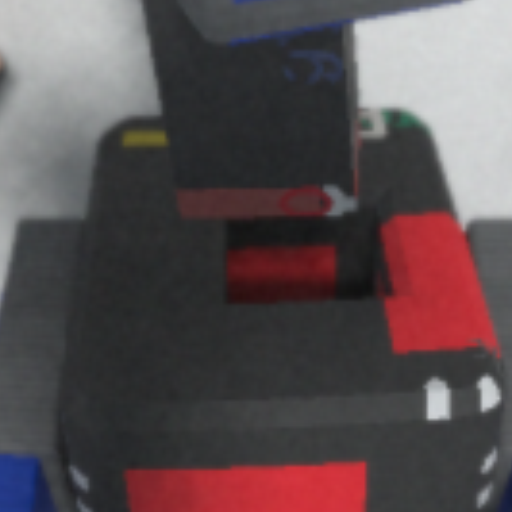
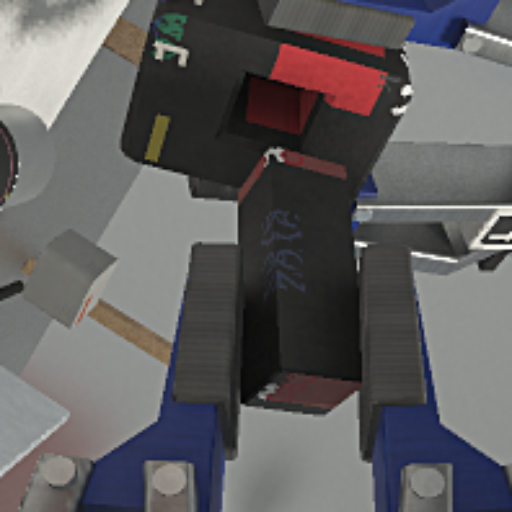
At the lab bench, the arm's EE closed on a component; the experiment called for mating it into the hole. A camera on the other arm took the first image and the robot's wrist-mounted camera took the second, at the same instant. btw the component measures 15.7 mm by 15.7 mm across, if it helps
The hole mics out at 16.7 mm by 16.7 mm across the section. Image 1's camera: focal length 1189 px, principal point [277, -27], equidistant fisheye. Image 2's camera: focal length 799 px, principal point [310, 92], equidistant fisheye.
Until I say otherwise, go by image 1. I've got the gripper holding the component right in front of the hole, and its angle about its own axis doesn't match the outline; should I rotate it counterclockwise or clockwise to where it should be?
Rotate it 7.5° counterclockwise.
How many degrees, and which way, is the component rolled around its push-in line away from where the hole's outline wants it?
7.5° clockwise.
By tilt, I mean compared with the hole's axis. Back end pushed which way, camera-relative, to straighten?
Away from the camera.
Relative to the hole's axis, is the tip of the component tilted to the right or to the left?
right
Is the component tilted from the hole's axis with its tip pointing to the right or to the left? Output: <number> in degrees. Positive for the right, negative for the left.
4.8
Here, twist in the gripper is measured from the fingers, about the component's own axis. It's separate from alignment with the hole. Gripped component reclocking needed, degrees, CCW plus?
+25.9°
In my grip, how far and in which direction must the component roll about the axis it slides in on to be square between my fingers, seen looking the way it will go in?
25.9° counterclockwise
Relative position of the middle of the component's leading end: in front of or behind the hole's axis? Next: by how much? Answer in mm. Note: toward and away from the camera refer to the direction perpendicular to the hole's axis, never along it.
in front, 5 mm
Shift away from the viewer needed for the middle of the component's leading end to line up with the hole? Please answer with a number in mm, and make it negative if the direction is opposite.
5
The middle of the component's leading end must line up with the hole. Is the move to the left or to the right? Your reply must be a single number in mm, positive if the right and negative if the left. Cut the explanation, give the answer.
3
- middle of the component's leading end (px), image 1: [275, 164]
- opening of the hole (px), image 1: [305, 241]
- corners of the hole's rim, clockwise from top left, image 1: [224, 199], [376, 193], [396, 287], [225, 294]
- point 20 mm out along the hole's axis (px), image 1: [305, 71]
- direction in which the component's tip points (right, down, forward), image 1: [0.09, 0.87, 0.49]
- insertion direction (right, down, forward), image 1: [0.01, 0.92, 0.40]
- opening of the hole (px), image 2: [273, 118]
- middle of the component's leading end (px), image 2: [290, 178]
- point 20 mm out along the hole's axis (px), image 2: [269, 188]
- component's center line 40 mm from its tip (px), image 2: [302, 364]
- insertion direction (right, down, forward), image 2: [0.00, -0.62, 0.78]
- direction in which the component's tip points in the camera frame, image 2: [-0.06, -0.71, 0.70]
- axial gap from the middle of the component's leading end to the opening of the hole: 13 mm
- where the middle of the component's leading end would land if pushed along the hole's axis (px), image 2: [291, 135]
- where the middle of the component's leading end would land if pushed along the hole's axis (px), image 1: [277, 271]
